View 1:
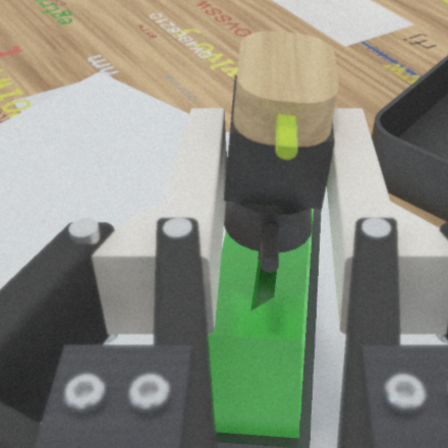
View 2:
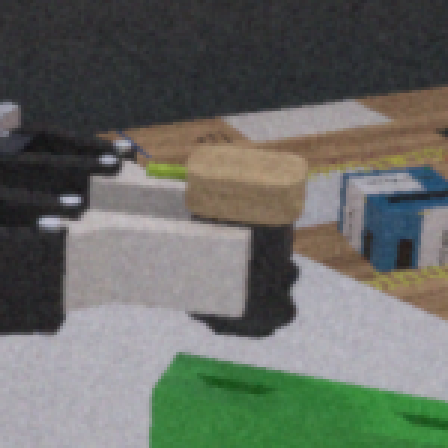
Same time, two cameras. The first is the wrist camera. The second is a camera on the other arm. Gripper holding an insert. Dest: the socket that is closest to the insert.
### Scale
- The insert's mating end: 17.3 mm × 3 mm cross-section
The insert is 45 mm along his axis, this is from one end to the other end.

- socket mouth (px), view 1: [265, 277]
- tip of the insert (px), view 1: [264, 234]
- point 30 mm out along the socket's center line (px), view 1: [264, 180]
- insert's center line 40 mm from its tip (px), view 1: [284, 86]
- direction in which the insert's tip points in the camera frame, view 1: [-0.11, 0.80, 0.59]
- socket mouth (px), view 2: [235, 386]
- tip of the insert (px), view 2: [238, 333]
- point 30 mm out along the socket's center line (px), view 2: [243, 273]
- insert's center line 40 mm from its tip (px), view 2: [246, 185]
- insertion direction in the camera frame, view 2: [-0.05, 0.96, 0.28]
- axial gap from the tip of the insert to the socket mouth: 14.1 mm
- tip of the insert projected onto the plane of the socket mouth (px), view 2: [234, 385]
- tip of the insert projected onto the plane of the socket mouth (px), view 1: [265, 278]

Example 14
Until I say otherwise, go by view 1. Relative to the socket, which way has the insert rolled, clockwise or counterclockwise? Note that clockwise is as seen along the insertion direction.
counterclockwise

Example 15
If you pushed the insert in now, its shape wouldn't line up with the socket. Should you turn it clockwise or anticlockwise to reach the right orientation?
Turn it clockwise.

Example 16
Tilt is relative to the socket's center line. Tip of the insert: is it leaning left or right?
Left.

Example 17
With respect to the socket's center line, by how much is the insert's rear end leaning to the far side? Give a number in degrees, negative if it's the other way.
0

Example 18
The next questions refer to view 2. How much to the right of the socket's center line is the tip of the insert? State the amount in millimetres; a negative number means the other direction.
-0.1
